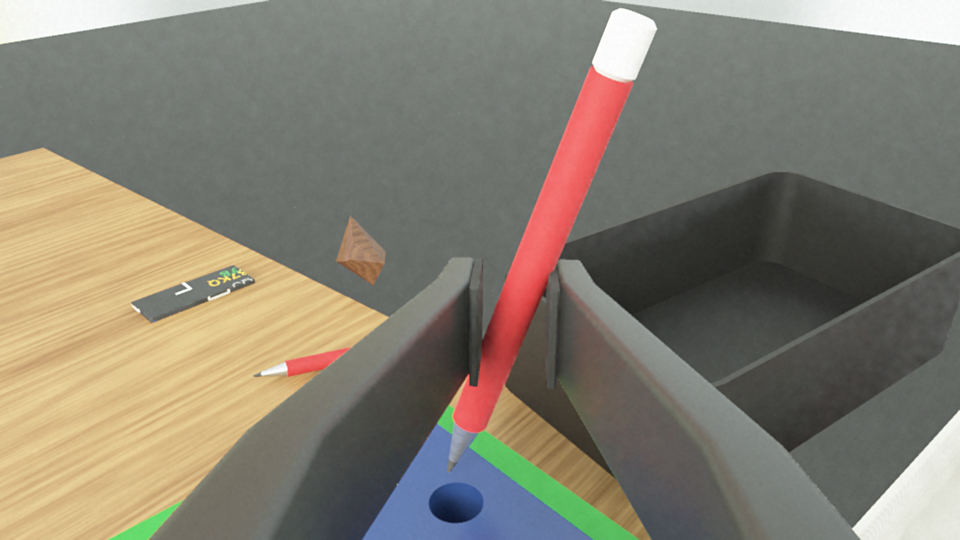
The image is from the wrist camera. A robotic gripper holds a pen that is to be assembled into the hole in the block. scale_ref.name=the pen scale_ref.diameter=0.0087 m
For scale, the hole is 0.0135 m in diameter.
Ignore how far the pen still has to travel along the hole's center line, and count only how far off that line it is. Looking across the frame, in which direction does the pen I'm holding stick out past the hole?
To the left.
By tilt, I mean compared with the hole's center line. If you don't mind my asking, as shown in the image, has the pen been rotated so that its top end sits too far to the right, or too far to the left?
Its top end sits 19° too far to the right.
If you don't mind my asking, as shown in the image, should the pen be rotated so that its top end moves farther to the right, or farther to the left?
Its top end should move 19° farther to the left.
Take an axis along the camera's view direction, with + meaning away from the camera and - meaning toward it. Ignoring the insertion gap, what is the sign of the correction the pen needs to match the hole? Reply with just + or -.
-
